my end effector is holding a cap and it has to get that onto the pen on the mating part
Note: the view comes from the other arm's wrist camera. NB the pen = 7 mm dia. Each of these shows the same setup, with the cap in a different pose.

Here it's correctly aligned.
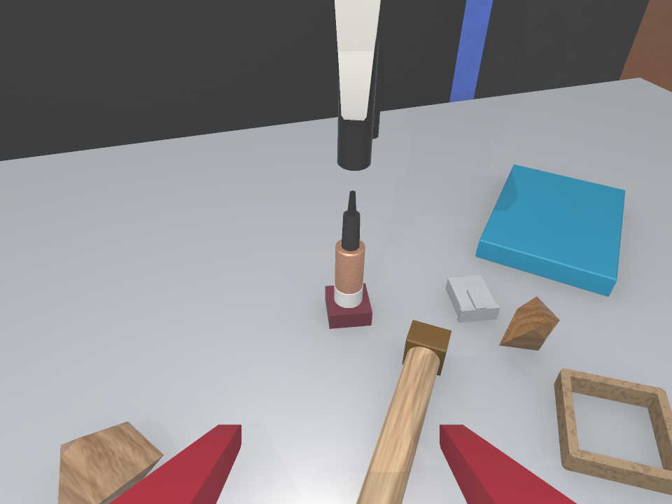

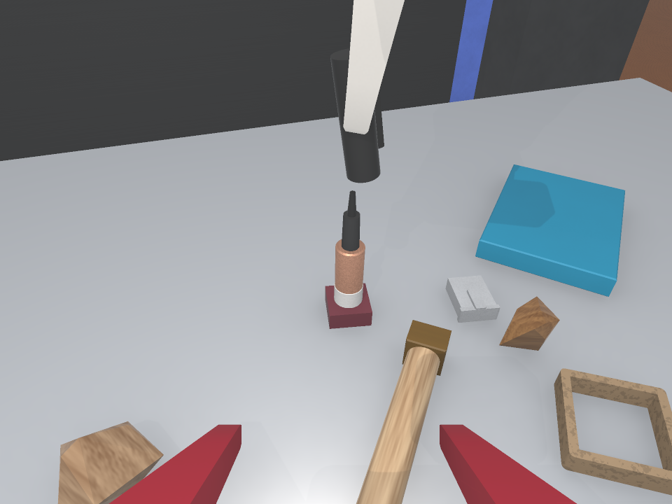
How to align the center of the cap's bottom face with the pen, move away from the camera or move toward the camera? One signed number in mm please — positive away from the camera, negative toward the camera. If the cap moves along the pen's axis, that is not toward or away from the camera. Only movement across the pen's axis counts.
3.6
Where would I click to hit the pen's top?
(352, 192)

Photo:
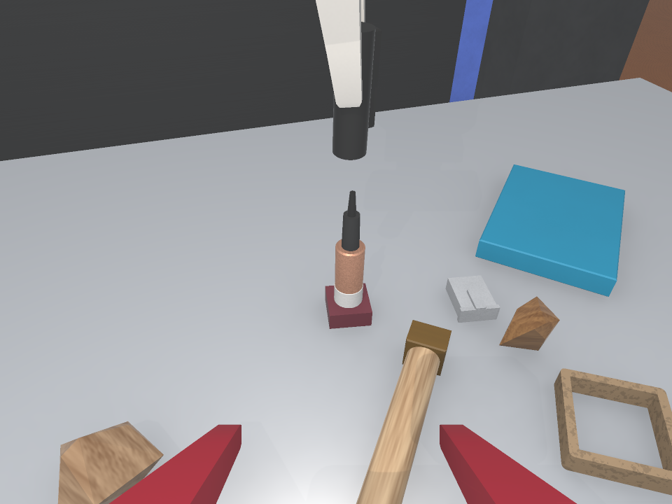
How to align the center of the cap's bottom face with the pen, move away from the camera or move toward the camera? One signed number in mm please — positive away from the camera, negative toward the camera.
0.0
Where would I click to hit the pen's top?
(352, 192)

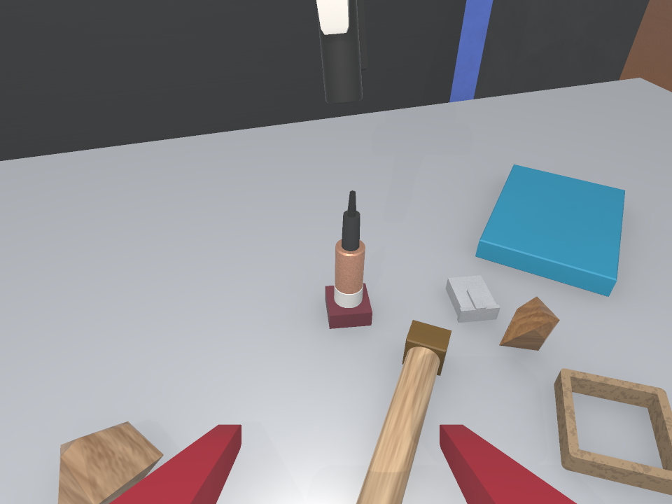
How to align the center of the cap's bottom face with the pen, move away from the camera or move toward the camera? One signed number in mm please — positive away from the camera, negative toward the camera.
2.3
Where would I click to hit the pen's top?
(352, 192)

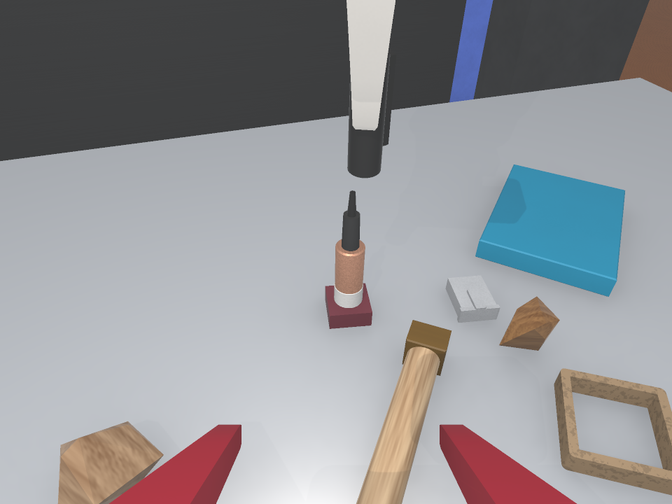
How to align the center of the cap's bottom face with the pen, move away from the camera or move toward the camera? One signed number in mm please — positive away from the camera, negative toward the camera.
0.2
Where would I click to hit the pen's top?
(352, 192)

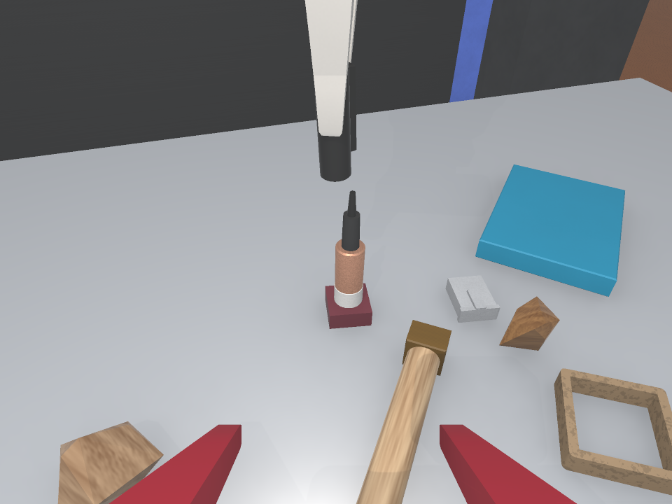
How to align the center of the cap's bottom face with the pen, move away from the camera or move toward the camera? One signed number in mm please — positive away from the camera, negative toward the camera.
-9.0
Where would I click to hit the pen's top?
(352, 192)
